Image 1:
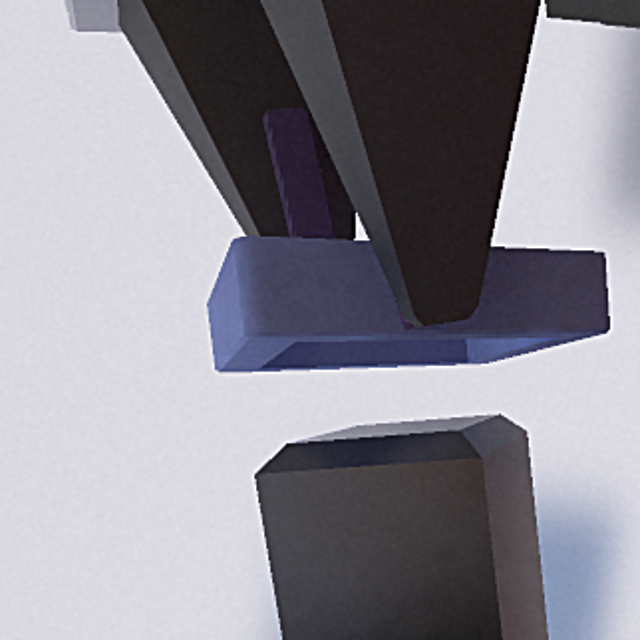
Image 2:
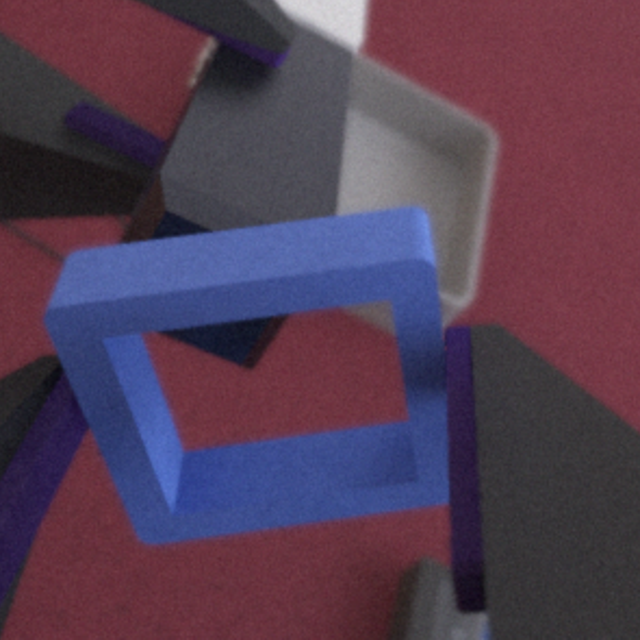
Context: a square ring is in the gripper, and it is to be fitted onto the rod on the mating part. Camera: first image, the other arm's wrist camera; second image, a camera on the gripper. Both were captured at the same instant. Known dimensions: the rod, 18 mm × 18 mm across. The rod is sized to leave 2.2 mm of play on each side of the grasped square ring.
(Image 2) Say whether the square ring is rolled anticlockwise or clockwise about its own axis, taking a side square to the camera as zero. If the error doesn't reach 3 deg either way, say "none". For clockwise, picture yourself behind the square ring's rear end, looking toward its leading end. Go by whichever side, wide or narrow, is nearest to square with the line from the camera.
Anticlockwise
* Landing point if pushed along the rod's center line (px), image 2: (285, 307)
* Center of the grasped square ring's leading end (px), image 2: (277, 354)
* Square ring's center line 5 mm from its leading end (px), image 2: (274, 399)
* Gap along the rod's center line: 6 mm
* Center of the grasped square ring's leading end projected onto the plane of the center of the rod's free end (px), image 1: (408, 420)
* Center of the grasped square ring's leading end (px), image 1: (399, 354)

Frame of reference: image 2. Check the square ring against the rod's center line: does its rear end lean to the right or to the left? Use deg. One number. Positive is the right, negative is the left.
+4

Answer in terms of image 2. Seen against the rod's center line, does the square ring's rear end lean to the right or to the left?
Right
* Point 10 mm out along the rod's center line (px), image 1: (387, 308)
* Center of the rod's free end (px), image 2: (205, 292)
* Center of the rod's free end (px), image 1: (403, 427)
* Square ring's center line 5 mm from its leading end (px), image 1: (394, 300)

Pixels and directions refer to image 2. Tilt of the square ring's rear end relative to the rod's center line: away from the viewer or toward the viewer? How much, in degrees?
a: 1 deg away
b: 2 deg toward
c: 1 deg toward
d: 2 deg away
d

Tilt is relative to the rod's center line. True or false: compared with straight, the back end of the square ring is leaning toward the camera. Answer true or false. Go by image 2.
false
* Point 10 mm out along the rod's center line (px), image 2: (181, 370)

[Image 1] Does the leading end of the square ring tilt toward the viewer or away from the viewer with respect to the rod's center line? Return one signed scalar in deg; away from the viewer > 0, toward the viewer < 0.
-4

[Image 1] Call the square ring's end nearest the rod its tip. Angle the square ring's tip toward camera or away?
away

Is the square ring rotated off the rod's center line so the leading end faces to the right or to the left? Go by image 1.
Left
